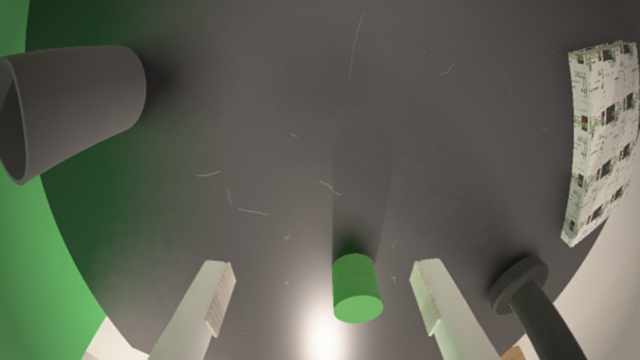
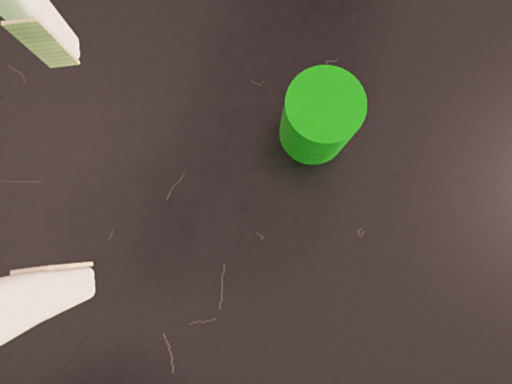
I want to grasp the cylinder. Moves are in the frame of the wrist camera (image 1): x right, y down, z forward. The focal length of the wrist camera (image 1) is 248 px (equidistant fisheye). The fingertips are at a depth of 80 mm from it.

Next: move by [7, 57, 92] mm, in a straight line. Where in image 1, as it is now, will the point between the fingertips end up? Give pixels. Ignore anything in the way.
[329, 299]

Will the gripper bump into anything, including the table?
Yes.

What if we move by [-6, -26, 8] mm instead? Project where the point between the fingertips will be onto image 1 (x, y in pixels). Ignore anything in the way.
[305, 197]

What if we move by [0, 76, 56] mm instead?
[321, 346]

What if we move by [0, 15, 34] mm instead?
[321, 277]

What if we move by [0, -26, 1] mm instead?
[322, 198]
